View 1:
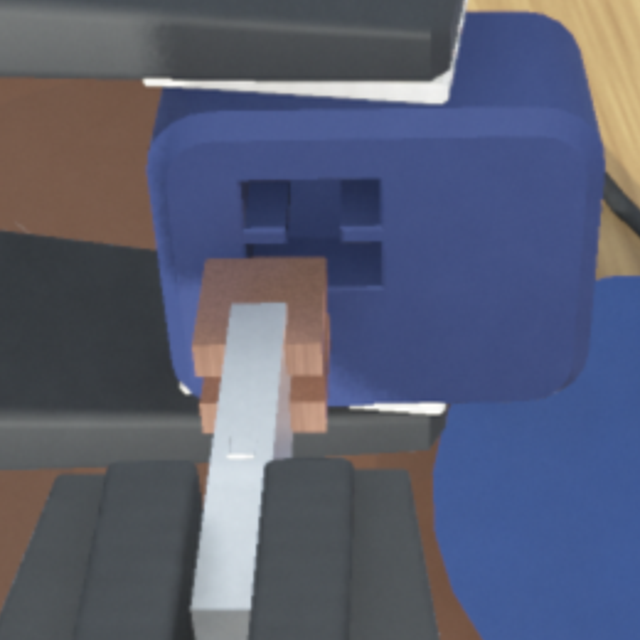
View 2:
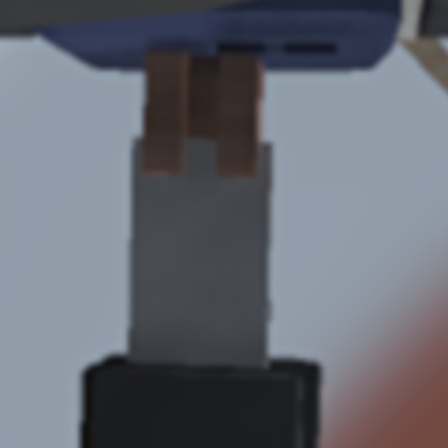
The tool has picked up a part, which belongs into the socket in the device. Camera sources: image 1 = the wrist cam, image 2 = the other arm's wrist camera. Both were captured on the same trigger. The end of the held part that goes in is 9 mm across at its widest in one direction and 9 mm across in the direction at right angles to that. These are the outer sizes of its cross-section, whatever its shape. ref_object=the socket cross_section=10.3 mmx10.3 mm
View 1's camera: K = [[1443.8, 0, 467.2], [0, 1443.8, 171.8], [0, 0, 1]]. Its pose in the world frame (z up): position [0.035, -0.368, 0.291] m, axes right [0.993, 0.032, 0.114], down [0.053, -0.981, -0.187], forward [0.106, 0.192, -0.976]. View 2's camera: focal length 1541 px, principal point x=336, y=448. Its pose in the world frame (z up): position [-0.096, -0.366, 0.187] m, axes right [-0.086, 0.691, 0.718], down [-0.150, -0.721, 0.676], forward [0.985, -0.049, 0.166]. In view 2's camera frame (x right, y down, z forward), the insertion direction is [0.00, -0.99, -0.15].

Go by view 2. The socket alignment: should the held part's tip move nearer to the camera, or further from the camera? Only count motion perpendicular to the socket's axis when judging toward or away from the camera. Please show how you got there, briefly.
View 2: tip at x=206, y=57, socket at x=273, y=49
View 1: tip at x=270, y=299, socket at x=313, y=237
Let g be the gap along the axis, d the offset away from view 2's camera, and s the offset to the right in view 2
s ≈ -5.5 mm
In view 2 it looks 0.7 mm out along the axis: 0.99 g + 0.1 d = 0.7
In view 1 it looks -3.1 mm across the axis (right is positive): 1.0 d - 0.02 s = -3.1
Solving: g = 1.0 mm, d = -3.2 mm
Answer: Further

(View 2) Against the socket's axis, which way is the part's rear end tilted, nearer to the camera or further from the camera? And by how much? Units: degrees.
Nearer, 1 degree

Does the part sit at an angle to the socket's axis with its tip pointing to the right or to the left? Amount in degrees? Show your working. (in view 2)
Tip at x=206, y=57
20 mm back along its center line: x=200, y=306
If it were straight, that would be at x=209, y=306
The difference has a component of 9.6 px to the left
At about 12.17 px/mm, that's 9.6 / 12.17 = 0.8 mm
Its rear end leans asin(0.8 / 20) = 2° that way, so its tip points to the right
Answer: Right, 2 degrees
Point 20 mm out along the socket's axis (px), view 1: x=303, y=427
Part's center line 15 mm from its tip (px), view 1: x=255, y=447
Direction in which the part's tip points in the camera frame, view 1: [-0.04, -0.61, 0.79]
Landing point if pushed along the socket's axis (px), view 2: x=206, y=45
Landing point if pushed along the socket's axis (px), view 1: x=270, y=291

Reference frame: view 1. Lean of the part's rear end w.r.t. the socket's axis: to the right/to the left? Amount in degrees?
Left, 1 degree
